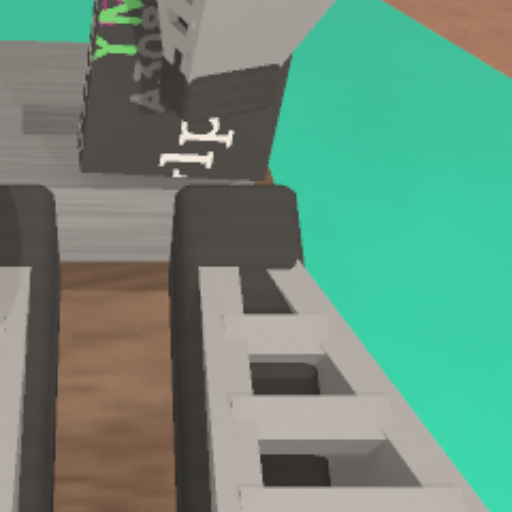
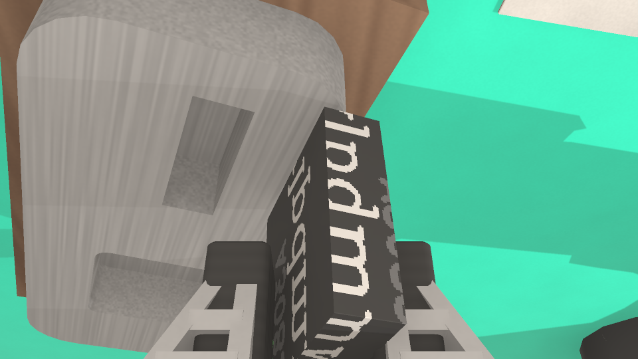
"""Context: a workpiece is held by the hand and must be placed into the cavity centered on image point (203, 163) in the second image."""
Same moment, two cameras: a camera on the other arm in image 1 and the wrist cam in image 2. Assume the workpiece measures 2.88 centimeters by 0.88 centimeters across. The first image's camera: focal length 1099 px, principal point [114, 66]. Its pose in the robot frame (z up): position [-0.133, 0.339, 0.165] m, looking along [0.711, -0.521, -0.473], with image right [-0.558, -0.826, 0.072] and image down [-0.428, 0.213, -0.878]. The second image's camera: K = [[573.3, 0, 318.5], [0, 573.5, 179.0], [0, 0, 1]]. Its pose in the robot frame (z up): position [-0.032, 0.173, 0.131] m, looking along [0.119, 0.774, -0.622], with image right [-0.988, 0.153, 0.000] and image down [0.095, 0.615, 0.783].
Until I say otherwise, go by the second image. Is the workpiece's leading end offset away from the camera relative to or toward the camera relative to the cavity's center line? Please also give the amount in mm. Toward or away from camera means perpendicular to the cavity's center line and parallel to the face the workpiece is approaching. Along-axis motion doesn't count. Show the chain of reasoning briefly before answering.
The second image: leading end at [318, 174], cavity at [203, 163]
The first image: leading end at [169, 161], cavity at [108, 120]
Let g be the gap along the axis, d the offset away from the second image's camera, and s the offset to the right in the second image
s ≈ 19.1 mm
In the second image it looks -1.2 mm out along the axis: 0.78 g + 0.63 d - 0.08 s = -1.2
In the first image it looks 10.1 mm across the axis (right is positive): -0.94 d + 0.34 s = 10.1
Solving: g = 3.5 mm, d = -3.8 mm
Answer: toward, 3.8 mm
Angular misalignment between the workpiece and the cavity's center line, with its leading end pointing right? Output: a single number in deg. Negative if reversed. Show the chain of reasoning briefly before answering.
Leading end at [318, 174]
30 mm back along its center line: [323, 347]
If it were straight, that would be at [317, 350]
The difference has a component of 4.7 px right
At about 7.54 px/mm, that's 4.7 / 7.54 = 0.6 mm
Its rear end leans asin(0.6 / 30) = 1° that way, so its leading end points left
Answer: -1
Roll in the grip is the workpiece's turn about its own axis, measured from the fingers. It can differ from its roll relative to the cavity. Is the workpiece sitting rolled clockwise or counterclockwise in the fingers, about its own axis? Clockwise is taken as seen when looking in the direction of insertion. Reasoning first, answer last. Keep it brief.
Across its leading end, its midline runs from [292, 168] to [342, 180]
Square in the fingers, that would run from [291, 175] to [344, 174]
So it's rolled about 20° clockwise
Answer: clockwise
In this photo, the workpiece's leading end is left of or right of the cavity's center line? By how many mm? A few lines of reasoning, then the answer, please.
Leading end at [318, 174], cavity at [203, 163]
Gap along the axis ≈ 3.6 mm
Pushed straight in, it lands at [318, 157]
Its miss has a component of 113.5 px right
Scale that way ≈ 5.93 px/mm
Offset = 113.5 / 5.93 = 19.1 mm
Answer: right, 19.1 mm
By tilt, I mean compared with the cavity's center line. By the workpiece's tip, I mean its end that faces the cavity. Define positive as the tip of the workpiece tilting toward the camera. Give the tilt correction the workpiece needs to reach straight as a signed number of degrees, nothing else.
2
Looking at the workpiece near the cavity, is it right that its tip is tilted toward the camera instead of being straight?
No
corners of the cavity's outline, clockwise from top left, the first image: [21, 104], [189, 108], [197, 137], [22, 133]
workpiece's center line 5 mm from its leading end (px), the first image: [174, 134]
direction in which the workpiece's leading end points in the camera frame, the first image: [-0.12, 0.87, 0.48]
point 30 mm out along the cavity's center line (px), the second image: [176, 329]
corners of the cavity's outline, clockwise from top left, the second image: [192, 95], [254, 112], [212, 215], [161, 204]
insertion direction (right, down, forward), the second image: [0.00, -0.78, 0.62]
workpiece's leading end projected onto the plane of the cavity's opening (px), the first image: [167, 180]
